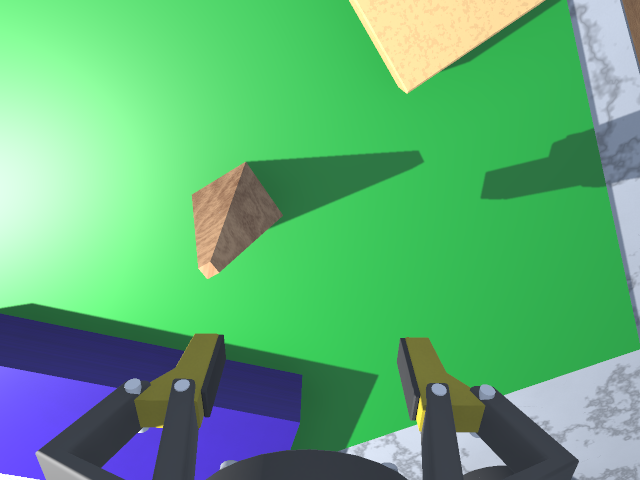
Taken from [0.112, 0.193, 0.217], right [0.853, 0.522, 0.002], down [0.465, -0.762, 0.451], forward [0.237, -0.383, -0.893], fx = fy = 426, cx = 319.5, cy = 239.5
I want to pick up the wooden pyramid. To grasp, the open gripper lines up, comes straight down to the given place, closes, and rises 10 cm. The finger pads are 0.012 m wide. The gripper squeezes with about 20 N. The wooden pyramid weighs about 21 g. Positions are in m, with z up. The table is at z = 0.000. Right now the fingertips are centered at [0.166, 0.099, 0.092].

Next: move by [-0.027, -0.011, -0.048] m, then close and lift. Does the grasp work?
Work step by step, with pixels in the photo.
Open fingertips: [182, 269] and [320, 272]
Their height above the table: 0.044 m
Way in: clear.
The fingers overlap it by 0.008 m from their tips.
They only catch its edge, so the first finger pushes it aside.
Answer: No.
